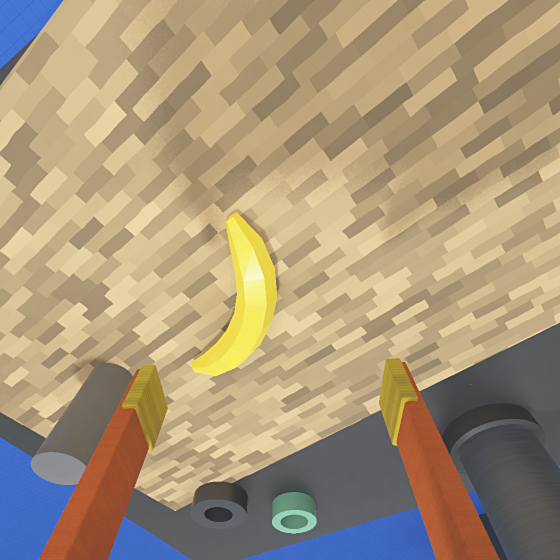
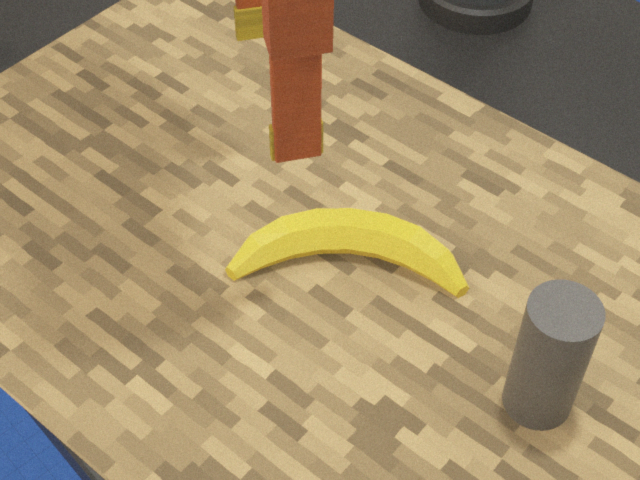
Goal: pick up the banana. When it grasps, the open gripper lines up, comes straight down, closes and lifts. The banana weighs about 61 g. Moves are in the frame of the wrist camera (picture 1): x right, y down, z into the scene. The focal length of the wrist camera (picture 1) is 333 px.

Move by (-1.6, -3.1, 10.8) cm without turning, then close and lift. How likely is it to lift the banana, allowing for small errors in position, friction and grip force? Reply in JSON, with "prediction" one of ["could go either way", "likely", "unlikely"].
{"prediction": "likely"}
